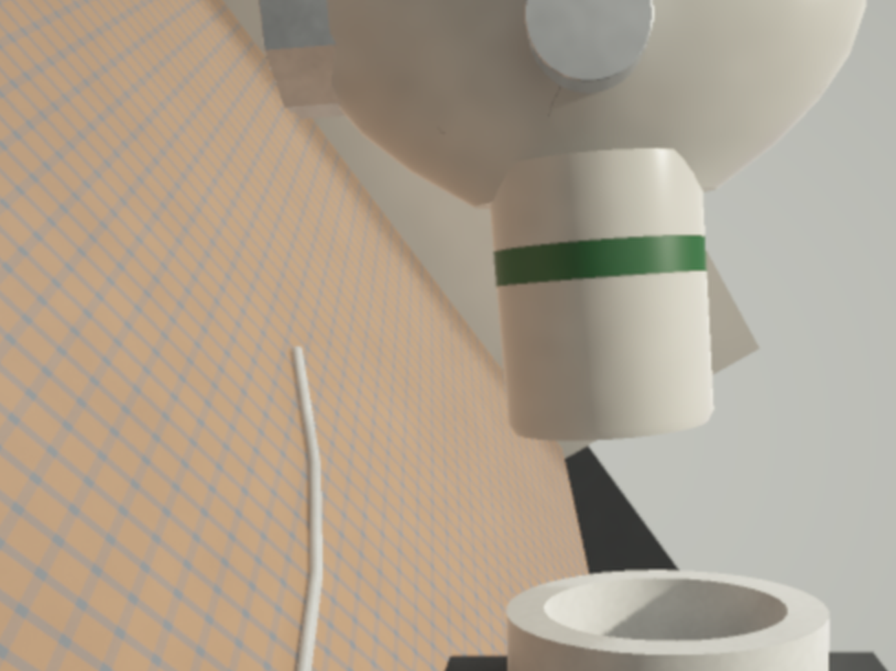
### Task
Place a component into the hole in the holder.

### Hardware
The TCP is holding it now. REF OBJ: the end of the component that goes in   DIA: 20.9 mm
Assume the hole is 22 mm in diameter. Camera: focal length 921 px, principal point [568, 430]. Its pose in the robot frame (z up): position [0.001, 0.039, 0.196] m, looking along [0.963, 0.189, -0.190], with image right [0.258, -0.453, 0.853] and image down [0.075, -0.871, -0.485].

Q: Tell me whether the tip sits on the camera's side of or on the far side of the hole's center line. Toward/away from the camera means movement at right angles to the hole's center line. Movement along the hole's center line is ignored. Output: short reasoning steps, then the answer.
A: Tip at [610, 424], hole at [664, 605]
Gap along the axis ≈ 15.9 mm
Pushed straight in, it lands at [612, 577]
Its miss has a component of 27.6 px away from the camera
Scale that way ≈ 2.49 px/mm
Offset = 27.6 / 2.49 = 11.1 mm
Answer: Far side

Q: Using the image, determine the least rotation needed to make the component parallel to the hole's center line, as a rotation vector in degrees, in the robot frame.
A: [2, 3, -4]

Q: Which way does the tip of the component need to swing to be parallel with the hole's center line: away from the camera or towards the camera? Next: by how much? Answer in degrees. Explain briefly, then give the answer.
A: Tip at [610, 424]
30 mm back along its center line: [590, 120]
If it were straight, that would be at [607, 124]
The difference has a component of 6.7 px towards the camera
At about 2.69 px/mm, that's 6.7 / 2.69 = 2.5 mm
Its back end leans asin(2.5 / 30) = 5° that way, so its tip points away from the camera
Answer: Towards, 5 degrees

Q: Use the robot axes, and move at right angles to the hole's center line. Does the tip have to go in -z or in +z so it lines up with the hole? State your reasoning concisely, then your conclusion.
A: Move right ≈ 5.0 mm, along [0.19, -0.46, 0.87]
Move away from the camera ≈ -11.1 mm, along [0.97, 0.22, -0.09]
z: 5.0 × 0.87 + -11.1 × -0.09 = 5.3 mm
Answer: +z

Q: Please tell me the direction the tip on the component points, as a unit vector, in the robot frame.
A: [0.23, -0.86, -0.44]

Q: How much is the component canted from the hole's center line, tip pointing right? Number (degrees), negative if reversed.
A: 3

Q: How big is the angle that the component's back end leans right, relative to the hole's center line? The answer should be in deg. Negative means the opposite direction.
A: -3

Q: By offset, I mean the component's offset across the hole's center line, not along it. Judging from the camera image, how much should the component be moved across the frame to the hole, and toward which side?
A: 5.0 mm toward the right
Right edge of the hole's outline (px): [786, 605]
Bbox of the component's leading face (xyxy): [514, 410, 708, 441]
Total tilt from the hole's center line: 6 degrees
